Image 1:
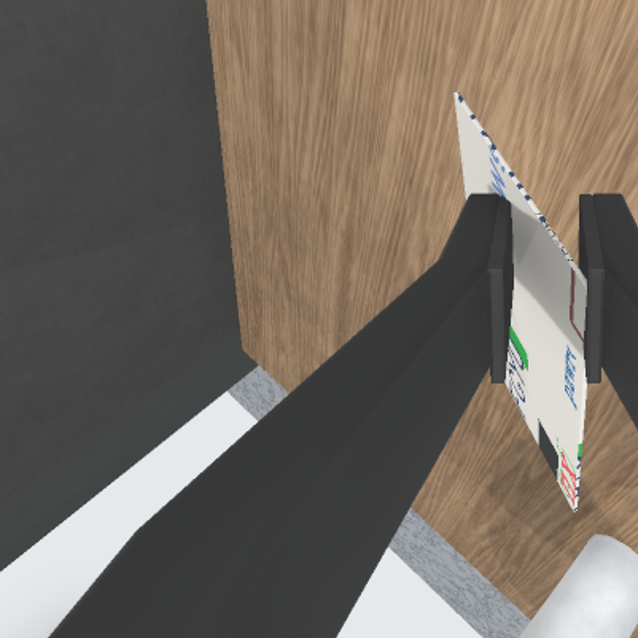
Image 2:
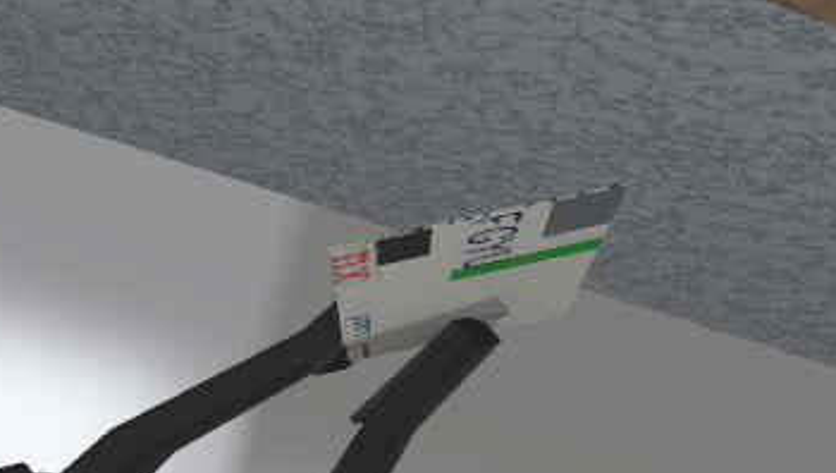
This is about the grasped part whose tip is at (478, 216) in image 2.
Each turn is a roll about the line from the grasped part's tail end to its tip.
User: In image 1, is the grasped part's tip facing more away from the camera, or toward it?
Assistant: away
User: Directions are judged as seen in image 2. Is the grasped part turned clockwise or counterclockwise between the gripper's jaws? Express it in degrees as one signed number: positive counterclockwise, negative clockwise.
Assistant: -27
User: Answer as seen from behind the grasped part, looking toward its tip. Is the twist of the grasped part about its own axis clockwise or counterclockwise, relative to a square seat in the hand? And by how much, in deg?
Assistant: counterclockwise, 27°
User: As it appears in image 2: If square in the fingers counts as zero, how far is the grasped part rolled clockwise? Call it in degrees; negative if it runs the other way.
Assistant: 27
